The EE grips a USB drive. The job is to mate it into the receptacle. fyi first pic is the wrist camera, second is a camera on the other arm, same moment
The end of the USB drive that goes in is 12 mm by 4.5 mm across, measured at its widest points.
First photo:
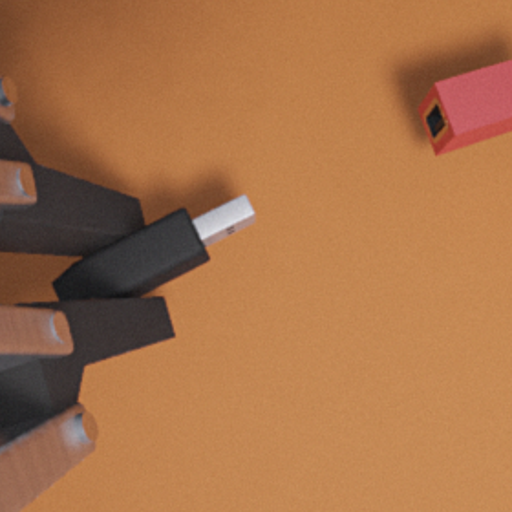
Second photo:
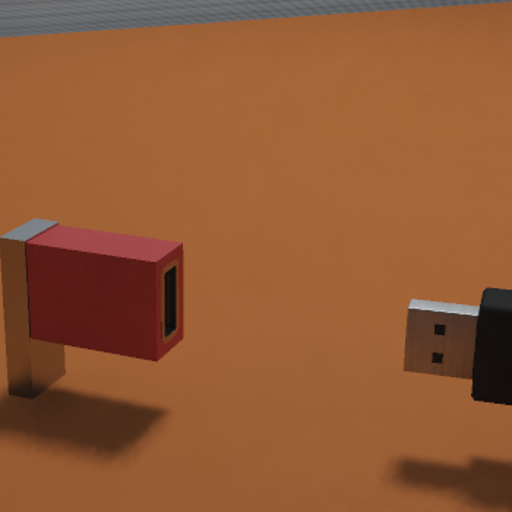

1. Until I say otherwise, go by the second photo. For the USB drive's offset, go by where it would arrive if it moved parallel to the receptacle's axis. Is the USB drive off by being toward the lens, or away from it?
Away from the lens, 4.6 mm.
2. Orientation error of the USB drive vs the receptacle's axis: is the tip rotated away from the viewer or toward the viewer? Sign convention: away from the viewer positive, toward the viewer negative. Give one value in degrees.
-6.0
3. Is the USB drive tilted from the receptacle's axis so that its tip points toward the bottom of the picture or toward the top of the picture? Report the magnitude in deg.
2.3° down
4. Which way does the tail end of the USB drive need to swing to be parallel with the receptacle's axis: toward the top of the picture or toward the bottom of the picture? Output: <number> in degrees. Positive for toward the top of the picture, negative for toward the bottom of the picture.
-2.3
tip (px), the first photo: (250,208)
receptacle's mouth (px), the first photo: (435,121)
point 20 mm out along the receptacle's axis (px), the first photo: (348,150)
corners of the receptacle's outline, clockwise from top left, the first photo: (437,102), (446,124), (433,139), (425,118)
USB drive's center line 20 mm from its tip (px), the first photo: (164,251)
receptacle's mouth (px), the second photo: (170,301)
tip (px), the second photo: (406,334)
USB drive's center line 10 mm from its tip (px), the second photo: (465,341)
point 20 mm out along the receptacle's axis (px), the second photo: (272,318)
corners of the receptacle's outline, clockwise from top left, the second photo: (163,273), (175,264), (176,328), (164,338)
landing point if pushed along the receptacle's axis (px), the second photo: (180,298)
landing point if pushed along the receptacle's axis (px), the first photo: (441,142)
